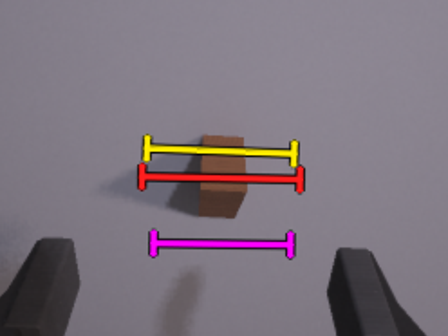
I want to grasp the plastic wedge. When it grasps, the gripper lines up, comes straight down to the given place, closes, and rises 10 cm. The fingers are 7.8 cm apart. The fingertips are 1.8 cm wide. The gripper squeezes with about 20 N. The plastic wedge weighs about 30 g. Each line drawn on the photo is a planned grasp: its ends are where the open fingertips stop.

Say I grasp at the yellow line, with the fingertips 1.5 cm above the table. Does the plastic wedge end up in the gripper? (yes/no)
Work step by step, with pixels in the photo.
Open fingertips: (147, 148) and (294, 153)
Way in: clear.
The fingers overlap it by 3.2 cm from their tips.
Width at the pads: 2.2 cm
Once gripped, the pads press on it head-on.
Weight: about 30 g
Center of mass: (220, 182), 1.8 cm horizontally from the middle of where it's gripped
The pads can hold that.
Answer: yes
